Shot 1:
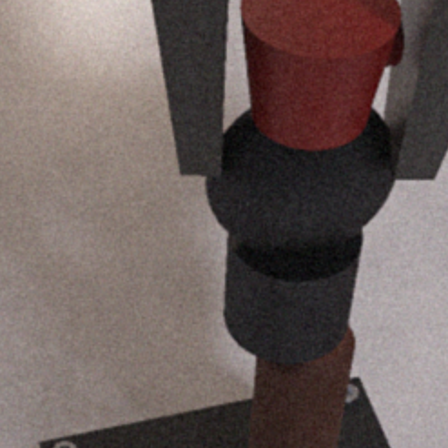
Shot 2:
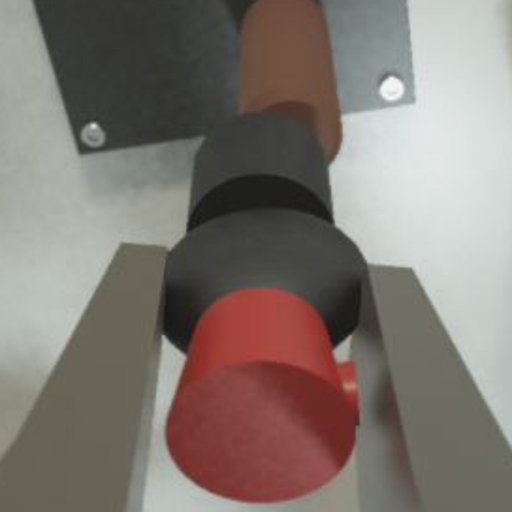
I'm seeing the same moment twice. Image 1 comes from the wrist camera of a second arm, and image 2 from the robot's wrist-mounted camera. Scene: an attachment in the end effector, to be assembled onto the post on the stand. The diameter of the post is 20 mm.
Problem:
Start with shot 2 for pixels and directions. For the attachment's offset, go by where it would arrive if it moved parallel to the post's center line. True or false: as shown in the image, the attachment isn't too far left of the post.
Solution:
False
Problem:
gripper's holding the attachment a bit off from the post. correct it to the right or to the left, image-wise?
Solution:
to the right
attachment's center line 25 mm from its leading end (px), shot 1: (296, 224)
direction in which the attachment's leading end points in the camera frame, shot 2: [0.00, -0.60, 0.80]
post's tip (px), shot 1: (307, 333)
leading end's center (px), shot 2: (260, 174)
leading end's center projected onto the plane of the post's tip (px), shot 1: (282, 344)
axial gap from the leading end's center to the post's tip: 9 mm
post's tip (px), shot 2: (290, 140)
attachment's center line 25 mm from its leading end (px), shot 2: (260, 247)
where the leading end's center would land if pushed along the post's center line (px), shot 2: (260, 152)
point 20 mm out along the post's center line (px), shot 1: (316, 265)
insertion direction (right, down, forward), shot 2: [0.00, -0.60, 0.80]
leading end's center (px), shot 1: (285, 315)
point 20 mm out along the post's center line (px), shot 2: (292, 193)
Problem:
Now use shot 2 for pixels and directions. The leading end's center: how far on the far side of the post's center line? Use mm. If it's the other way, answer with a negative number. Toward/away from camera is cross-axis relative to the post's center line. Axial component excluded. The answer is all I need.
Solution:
2
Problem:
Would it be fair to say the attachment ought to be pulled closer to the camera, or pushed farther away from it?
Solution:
pulled
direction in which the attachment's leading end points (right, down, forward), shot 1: [-0.02, 0.64, 0.77]
